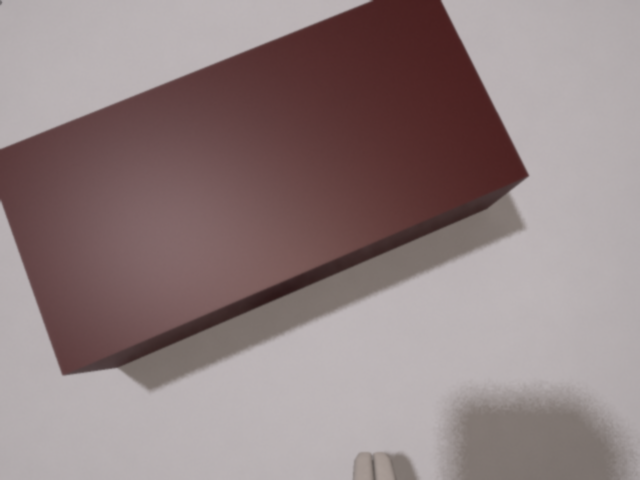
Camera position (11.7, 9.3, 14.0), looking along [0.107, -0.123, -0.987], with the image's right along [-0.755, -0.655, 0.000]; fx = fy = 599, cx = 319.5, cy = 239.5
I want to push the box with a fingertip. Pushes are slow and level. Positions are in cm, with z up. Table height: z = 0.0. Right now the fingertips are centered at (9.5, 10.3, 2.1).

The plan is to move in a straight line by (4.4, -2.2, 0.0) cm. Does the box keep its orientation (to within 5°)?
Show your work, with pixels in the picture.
The push goes from (371, 457) to (277, 221).
In the picture, it goes mostly up.
The center of mass is at (263, 185). Projected to the push's height, it's at (260, 177).
The push's line passes through the center of mass.
Pushing up, through the center of mass, slides it with almost no turn.
Answer: Yes
